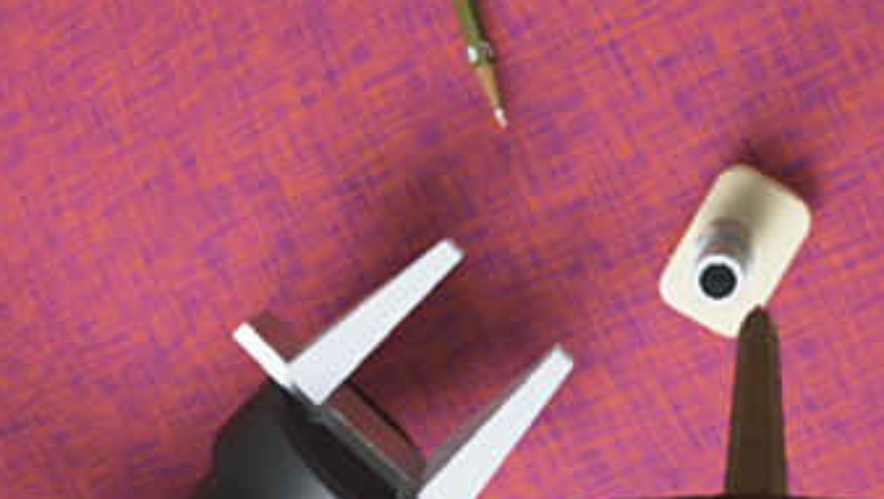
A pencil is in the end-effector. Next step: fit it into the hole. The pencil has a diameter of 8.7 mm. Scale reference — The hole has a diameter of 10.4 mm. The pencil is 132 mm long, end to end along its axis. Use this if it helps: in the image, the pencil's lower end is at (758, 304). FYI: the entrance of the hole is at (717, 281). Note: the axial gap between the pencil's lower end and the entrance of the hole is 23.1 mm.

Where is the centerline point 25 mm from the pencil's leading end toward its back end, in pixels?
(758, 332)
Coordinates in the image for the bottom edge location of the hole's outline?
(717, 300)
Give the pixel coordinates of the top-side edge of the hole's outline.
(717, 262)
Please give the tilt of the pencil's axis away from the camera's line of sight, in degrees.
14
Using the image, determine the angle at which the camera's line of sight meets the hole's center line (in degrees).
13
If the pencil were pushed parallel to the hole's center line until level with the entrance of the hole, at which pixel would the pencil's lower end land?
(758, 283)
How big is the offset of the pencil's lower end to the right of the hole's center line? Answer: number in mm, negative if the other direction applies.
10.8
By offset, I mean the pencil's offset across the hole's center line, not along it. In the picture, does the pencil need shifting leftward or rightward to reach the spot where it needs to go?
It needs shifting leftward.
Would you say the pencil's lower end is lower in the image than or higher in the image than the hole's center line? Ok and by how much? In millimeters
0.6 mm lower
